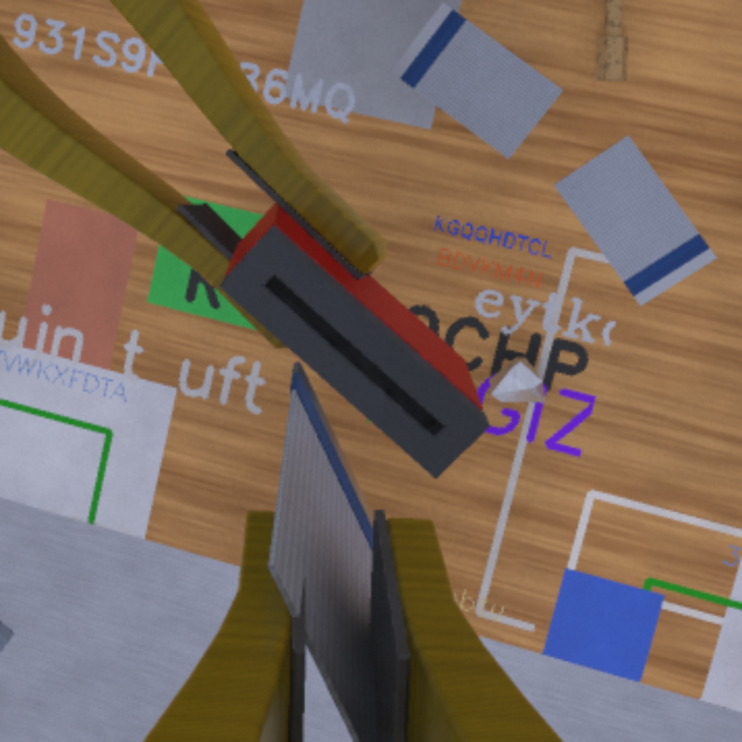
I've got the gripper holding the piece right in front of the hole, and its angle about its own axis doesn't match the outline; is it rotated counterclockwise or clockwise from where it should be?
It's rotated 23° clockwise from where it should be.
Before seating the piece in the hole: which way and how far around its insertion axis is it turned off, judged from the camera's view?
clockwise 23°
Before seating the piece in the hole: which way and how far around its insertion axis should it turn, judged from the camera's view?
counterclockwise 23°
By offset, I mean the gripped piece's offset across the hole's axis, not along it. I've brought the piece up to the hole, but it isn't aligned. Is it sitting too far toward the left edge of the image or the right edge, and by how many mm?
The left edge, 1.7 mm
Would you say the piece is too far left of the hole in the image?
Yes
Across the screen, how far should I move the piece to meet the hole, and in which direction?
1.7 mm to the right
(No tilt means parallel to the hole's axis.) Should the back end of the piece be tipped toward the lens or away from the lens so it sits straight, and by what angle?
Toward the lens, 2°
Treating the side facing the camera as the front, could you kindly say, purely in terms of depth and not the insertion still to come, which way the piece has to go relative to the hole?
Toward the front
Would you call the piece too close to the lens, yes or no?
No
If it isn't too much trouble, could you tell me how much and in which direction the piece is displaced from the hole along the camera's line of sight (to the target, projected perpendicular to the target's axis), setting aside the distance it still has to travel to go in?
10.6 mm away from the camera
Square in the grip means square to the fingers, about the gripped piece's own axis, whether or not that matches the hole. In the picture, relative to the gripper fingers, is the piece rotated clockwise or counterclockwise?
It's rotated counterclockwise.
